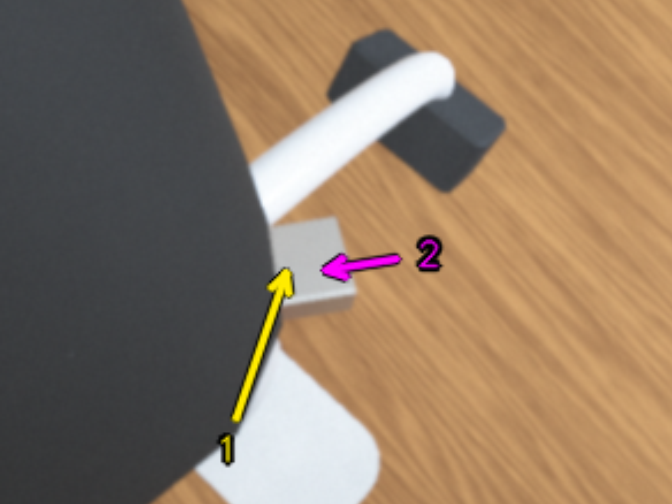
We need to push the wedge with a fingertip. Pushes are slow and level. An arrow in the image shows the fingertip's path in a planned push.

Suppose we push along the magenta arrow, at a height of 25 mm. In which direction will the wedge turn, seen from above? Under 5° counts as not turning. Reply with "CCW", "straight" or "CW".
straight

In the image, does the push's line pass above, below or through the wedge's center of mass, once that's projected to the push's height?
Through it

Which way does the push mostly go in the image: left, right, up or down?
left

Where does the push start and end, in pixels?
From (396, 259) to (326, 270)
